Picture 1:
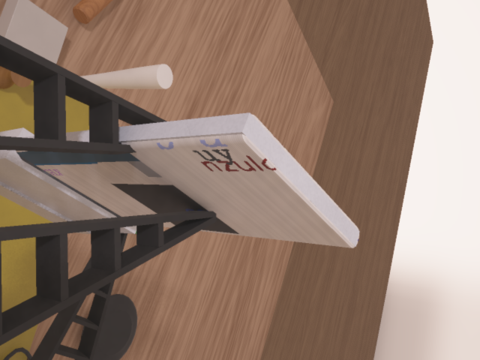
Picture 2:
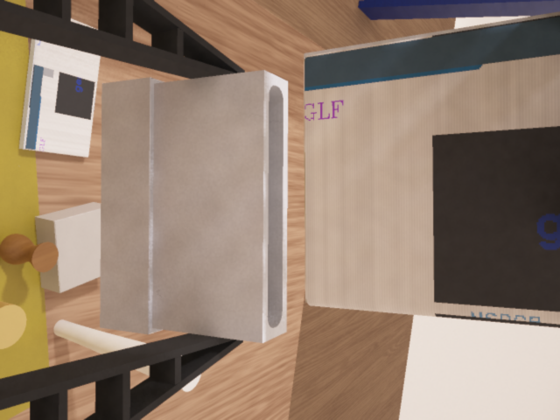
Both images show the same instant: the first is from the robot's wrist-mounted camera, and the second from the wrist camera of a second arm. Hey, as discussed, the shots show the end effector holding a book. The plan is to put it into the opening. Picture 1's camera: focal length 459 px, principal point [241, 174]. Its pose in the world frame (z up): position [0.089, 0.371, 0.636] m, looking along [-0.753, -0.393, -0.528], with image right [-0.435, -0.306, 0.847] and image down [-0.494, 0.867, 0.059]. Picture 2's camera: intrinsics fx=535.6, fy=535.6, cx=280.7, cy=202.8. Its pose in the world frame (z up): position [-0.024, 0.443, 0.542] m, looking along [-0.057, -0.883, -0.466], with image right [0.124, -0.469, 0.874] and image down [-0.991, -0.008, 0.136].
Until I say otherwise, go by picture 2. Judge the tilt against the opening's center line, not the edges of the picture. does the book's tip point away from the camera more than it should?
yes
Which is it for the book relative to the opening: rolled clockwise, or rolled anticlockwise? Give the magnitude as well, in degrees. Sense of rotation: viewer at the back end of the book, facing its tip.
0 degrees
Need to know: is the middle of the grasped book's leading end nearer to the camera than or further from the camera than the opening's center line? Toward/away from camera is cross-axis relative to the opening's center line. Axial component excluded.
nearer
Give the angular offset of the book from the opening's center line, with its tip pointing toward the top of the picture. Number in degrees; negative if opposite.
-1
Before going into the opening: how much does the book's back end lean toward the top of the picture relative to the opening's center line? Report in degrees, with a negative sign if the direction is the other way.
1
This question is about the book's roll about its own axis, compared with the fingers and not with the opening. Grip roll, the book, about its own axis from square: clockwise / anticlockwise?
clockwise
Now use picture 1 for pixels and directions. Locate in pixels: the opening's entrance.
[84, 186]
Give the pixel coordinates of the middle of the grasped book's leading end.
[84, 185]
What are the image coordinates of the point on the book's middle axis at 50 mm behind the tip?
[166, 187]
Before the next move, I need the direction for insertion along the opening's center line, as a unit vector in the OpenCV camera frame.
[-0.79, 0.03, 0.61]
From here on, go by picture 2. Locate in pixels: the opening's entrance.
[275, 206]
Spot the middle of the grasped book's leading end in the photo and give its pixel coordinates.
[309, 180]
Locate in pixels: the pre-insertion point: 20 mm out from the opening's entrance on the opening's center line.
[347, 206]
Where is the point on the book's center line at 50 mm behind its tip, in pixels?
[529, 172]
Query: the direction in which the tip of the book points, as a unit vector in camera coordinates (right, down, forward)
[-0.88, 0.01, 0.48]
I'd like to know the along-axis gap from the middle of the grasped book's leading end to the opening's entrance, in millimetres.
11.1 mm
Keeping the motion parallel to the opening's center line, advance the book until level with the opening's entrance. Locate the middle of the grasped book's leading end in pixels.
[270, 180]
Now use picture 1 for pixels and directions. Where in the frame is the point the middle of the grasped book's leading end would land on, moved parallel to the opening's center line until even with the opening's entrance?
[69, 185]
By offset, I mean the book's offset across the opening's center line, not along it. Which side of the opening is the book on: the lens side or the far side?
the lens side
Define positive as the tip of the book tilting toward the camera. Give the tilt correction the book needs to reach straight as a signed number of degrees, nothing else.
2
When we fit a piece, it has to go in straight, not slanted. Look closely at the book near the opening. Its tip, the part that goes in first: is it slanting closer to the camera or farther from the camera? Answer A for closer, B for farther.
B
